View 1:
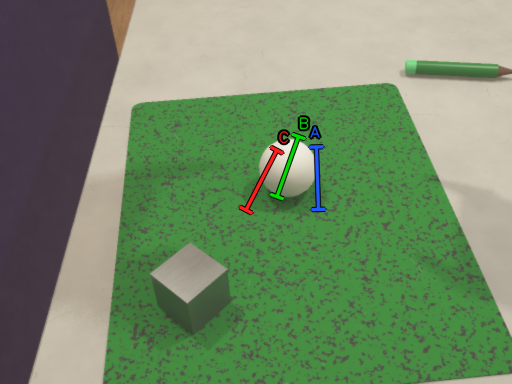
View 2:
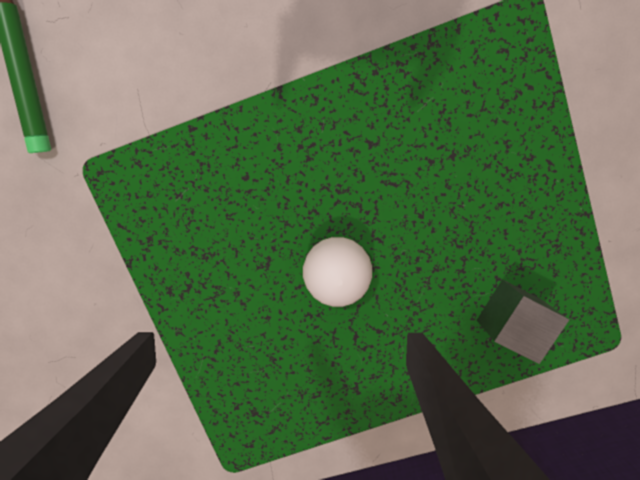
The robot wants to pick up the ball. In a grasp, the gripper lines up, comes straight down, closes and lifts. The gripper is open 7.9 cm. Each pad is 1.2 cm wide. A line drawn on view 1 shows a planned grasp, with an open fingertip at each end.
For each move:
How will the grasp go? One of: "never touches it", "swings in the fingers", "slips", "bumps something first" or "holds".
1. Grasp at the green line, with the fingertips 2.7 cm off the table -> holds
